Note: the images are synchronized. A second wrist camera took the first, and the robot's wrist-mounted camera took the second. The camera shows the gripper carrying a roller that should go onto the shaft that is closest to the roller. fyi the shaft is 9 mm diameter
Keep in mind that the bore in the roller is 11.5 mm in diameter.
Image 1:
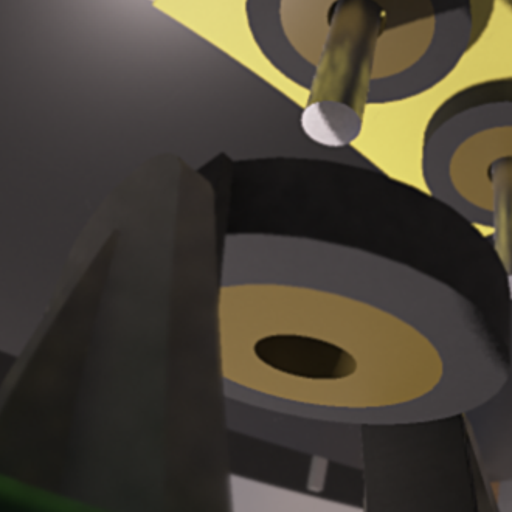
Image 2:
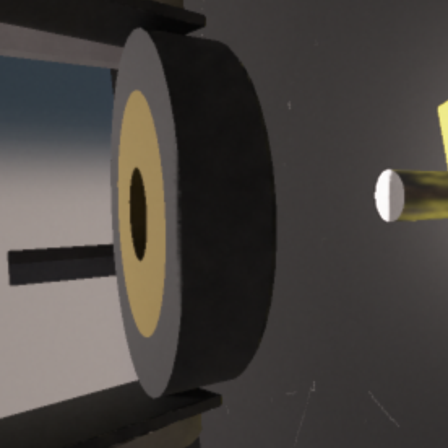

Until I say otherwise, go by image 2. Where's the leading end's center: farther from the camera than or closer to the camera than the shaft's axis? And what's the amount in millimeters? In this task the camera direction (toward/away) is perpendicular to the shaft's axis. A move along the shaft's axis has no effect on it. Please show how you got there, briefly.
Image 2: leading end at [215, 211], shaft at [389, 196]
Image 1: leading end at [318, 289], shaft at [331, 123]
Let g be the gap along the axis, d the offset away from image 2's camera, and s the offset downward in image 2
s ≈ 1.6 mm
In image 2 it looks 23.2 mm out along the axis: 0.84 g + 0.55 d - 0.01 s = 23.2
In image 1 it looks 2.9 mm across the axis (right is positive): -0.72 d + 0.7 s = 2.9
Solving: g = 29.3 mm, d = -2.5 mm
So: 2.5 mm closer

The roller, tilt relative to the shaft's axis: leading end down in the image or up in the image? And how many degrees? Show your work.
Leading end at [215, 211]
10 mm back along its center line: [128, 214]
If it were straight, that would be at [128, 214]
The difference has a component of 0.0 px down in the image
At about 8.24 px/mm, that's 0.0 / 8.24 = 0.0 mm
Its tail end leans asin(0.0 / 10) = 0° that way
So: 0°

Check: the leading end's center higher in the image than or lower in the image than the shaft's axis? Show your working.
Leading end at [215, 211], shaft at [389, 196]
Gap along the axis ≈ 29.3 mm
Pushed straight on, it lands at [398, 205]
Its miss has a component of 9.2 px down in the image
Scale that way ≈ 5.83 px/mm
Offset = 9.2 / 5.83 = 1.6 mm
So: lower

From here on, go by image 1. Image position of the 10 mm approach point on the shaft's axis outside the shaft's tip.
[321, 169]

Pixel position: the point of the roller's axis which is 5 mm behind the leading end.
[311, 326]

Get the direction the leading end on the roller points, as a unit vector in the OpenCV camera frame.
[0.19, -0.91, 0.37]

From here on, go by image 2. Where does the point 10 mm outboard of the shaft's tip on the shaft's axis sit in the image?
[337, 197]

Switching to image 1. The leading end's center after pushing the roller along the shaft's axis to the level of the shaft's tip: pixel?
[351, 125]
